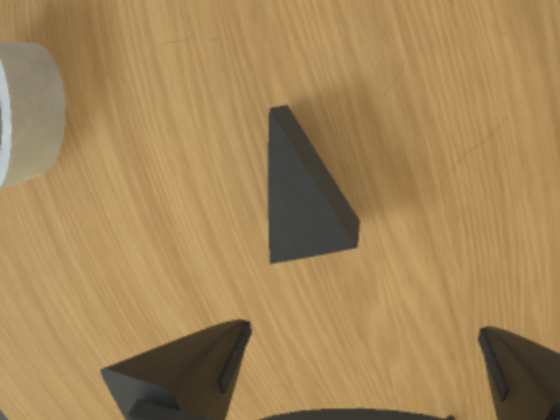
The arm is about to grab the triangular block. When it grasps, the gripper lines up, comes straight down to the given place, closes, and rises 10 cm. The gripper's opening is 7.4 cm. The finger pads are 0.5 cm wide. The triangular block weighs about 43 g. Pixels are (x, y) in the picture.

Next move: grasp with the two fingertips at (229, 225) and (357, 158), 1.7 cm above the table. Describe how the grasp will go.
It's held firmly, and lifts cleanly.
